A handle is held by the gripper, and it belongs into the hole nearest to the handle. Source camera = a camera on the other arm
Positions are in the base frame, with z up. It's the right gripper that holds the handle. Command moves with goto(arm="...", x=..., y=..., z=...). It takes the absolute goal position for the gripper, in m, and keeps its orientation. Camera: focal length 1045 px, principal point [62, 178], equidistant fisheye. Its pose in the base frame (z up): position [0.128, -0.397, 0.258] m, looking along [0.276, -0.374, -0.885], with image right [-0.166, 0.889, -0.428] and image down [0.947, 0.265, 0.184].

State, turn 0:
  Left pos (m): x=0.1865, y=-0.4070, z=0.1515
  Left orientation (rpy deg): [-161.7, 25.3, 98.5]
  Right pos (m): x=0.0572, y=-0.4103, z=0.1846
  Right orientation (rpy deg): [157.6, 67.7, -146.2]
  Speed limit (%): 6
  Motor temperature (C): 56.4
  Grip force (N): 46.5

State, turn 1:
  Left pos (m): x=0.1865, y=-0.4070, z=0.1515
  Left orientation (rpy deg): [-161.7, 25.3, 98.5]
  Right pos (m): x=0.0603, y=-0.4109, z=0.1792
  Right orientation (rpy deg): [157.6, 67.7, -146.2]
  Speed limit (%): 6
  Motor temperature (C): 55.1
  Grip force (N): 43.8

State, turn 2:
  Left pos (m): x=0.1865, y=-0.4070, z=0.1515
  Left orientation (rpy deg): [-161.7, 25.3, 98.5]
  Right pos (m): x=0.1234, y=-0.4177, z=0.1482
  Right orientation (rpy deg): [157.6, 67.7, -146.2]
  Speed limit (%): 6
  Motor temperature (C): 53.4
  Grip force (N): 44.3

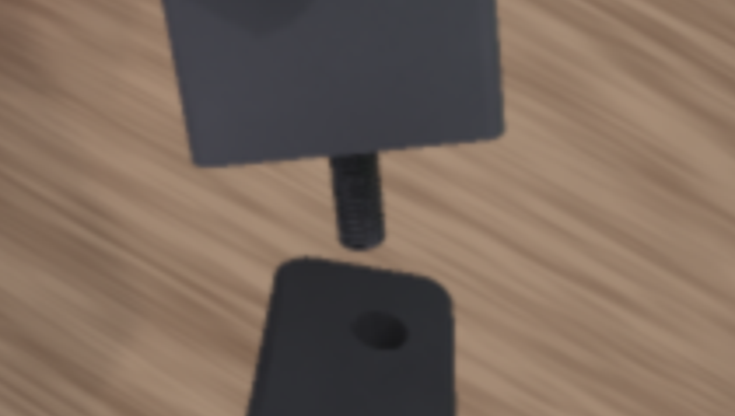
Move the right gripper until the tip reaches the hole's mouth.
goto(arm="right", x=0.1301, y=-0.4121, z=0.1582)
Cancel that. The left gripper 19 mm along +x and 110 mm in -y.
goto(arm="left", x=0.2055, y=-0.5170, z=0.1515)
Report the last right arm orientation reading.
[157.6, 67.7, -146.2]
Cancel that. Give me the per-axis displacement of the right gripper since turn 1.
x=0.0631, y=-0.0068, z=-0.0310
